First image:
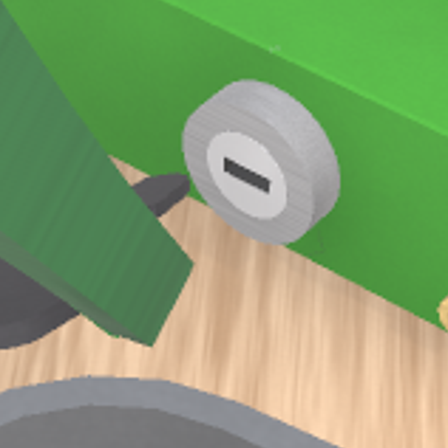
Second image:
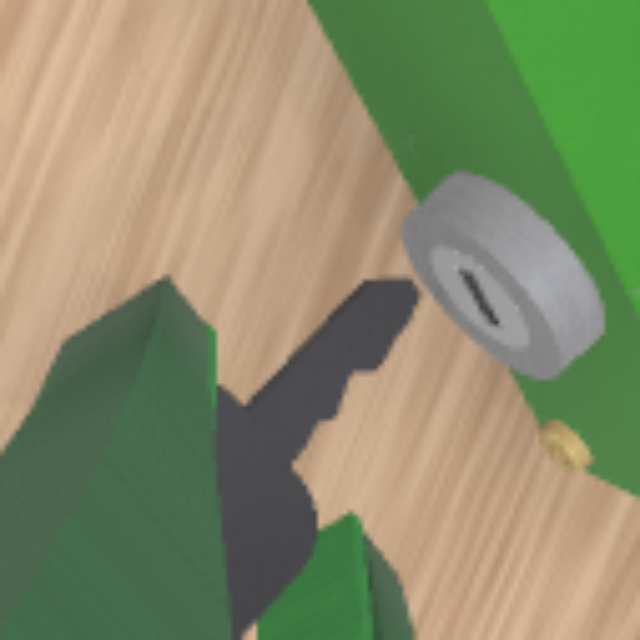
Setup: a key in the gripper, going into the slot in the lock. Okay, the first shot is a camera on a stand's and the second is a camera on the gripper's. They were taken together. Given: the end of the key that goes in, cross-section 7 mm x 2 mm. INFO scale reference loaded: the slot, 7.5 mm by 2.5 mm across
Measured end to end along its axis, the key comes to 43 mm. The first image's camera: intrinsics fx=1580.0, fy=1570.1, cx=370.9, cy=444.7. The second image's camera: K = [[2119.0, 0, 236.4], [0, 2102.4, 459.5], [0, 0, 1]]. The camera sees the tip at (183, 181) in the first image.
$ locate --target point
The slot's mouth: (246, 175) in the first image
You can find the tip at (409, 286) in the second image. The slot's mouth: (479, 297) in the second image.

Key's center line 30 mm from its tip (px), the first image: (18, 274)
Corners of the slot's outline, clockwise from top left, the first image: (224, 156), (270, 179), (269, 194), (223, 171)
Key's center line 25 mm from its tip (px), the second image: (240, 467)
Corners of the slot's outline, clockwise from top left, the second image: (456, 266), (472, 273), (502, 328), (486, 321)
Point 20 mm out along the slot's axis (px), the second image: (332, 434)
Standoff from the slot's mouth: 5.4 mm
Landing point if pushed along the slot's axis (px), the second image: (449, 249)
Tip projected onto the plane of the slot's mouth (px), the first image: (209, 160)
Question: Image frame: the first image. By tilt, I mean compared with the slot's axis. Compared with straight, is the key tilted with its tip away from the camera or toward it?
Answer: It's tilted with its tip away from the camera.
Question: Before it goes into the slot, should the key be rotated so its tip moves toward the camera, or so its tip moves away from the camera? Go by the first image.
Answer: It should be rotated so its tip moves toward the camera.
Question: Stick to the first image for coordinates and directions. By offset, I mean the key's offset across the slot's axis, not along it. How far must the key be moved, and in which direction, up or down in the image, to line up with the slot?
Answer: 4.6 mm down
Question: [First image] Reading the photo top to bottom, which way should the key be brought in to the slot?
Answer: Toward the bottom
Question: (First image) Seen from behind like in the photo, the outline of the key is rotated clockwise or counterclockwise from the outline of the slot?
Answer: counterclockwise
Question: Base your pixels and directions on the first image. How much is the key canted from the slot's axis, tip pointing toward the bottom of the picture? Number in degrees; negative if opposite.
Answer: 7
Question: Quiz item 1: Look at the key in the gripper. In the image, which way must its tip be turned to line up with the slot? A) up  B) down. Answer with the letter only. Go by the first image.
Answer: A
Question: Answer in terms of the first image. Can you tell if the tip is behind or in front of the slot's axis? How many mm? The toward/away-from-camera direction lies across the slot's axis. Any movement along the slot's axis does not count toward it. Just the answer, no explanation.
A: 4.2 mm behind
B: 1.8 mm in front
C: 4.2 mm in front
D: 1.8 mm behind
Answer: A
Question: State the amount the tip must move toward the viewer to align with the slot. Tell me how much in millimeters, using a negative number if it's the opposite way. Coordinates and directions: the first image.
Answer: 4.2
